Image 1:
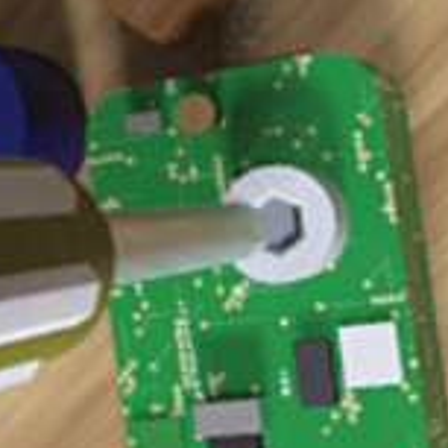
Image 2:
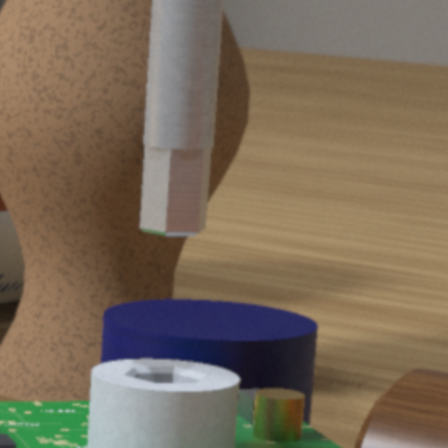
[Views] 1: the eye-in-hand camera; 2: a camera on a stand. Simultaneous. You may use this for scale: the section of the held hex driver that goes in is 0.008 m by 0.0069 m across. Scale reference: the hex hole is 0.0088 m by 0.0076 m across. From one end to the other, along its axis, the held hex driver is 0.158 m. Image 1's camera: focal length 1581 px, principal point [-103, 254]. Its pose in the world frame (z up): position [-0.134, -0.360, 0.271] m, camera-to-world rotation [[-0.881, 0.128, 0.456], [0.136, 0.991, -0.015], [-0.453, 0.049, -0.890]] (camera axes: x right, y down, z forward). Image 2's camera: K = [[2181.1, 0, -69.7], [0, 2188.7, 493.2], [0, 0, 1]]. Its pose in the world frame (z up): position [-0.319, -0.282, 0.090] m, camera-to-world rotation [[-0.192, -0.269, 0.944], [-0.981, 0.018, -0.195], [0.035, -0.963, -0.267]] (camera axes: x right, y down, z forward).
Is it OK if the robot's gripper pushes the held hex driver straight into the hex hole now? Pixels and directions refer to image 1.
Yes. It's lined up and straight, so guide it straight in.

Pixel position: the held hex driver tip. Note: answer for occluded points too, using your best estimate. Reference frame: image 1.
[245, 230]

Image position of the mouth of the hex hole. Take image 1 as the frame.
[275, 224]

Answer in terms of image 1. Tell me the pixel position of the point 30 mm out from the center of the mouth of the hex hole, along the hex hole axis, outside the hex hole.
[221, 231]

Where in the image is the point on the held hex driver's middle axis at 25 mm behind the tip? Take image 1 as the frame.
[194, 237]

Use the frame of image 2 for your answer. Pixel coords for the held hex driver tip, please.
[172, 231]

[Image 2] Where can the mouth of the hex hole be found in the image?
[165, 374]

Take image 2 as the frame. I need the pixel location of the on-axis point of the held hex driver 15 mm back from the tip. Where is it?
[181, 101]

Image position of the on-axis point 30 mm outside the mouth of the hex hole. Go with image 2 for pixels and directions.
[182, 119]

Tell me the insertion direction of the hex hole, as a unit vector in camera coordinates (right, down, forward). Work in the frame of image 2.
[-0.04, 0.96, 0.27]

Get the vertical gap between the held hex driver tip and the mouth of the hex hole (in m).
0.017

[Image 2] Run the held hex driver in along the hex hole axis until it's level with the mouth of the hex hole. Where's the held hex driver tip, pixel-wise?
[163, 374]

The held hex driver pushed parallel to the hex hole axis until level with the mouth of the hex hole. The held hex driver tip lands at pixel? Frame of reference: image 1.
[275, 226]
